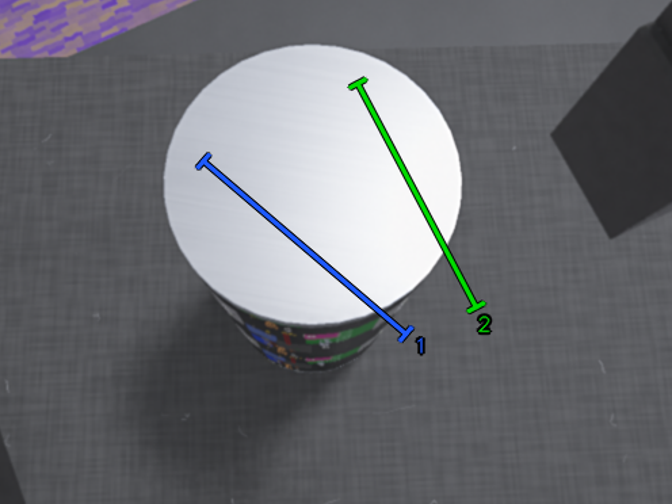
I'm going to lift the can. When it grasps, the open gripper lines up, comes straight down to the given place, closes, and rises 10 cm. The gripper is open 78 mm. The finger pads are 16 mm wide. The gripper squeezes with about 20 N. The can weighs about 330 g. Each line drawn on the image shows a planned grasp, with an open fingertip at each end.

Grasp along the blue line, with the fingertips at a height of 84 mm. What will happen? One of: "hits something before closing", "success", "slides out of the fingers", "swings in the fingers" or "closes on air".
success
